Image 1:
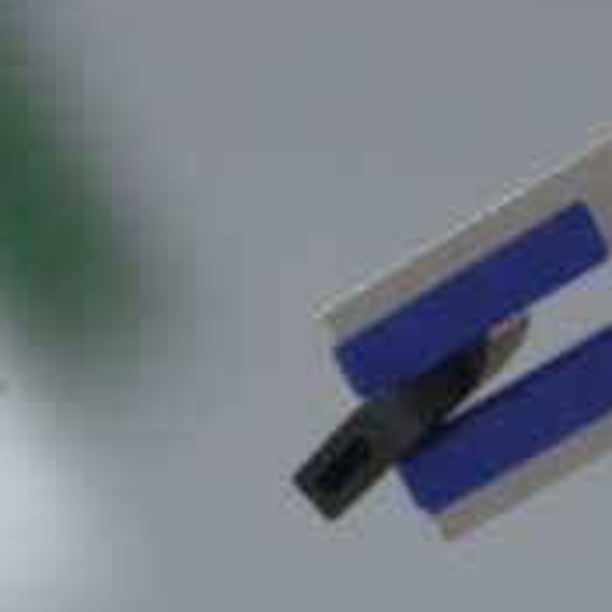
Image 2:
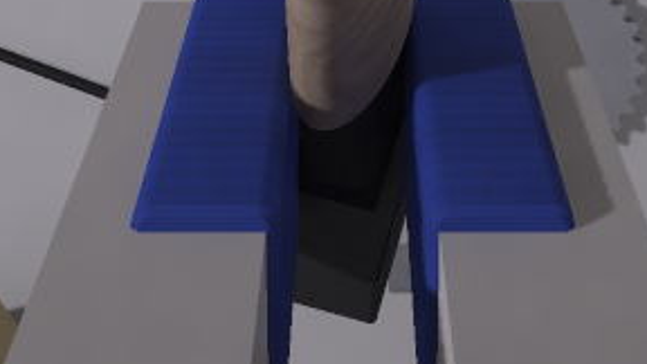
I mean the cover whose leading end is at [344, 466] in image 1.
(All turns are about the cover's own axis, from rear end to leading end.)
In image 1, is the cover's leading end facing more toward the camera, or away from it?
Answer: Toward
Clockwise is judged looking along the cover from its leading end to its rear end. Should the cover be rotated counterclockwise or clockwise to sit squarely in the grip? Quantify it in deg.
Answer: Clockwise, 16 degrees
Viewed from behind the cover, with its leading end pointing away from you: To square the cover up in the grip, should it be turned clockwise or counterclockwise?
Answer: Counterclockwise
